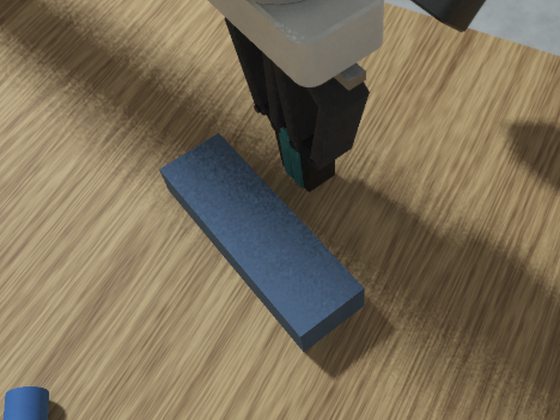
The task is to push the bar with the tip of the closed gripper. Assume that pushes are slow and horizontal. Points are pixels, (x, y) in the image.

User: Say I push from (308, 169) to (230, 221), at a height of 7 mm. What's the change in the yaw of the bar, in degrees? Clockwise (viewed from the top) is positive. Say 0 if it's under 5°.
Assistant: -27
